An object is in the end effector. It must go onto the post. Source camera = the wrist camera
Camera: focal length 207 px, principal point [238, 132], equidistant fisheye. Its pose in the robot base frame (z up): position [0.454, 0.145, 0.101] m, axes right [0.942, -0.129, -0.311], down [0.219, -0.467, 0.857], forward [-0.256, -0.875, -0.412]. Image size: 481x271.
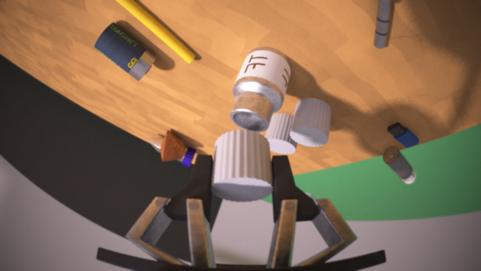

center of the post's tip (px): [248, 122]
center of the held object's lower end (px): [242, 147]
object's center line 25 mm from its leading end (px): [242, 189]
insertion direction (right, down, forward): [0.31, -0.86, 0.41]
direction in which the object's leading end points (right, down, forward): [0.02, -0.77, 0.64]
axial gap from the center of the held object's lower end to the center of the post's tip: 13.5 mm
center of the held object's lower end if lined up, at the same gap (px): [241, 143]
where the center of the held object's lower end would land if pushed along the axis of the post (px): [249, 126]
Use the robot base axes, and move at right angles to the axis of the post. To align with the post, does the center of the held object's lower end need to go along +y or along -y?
+y
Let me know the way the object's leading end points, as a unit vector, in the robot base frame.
[-0.32, -0.20, -0.93]
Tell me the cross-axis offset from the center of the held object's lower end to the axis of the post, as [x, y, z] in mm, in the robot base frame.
[0.0, 4.5, 0.0]
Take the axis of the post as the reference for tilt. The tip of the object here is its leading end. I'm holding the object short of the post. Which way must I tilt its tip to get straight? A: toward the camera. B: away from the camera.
A
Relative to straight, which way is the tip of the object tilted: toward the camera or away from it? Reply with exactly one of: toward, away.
away
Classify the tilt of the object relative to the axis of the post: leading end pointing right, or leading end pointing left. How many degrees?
left, 15°
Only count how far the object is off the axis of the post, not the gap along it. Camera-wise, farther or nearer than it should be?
Farther
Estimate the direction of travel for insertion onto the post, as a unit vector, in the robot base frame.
[0.00, 0.00, -1.00]
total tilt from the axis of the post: 22°
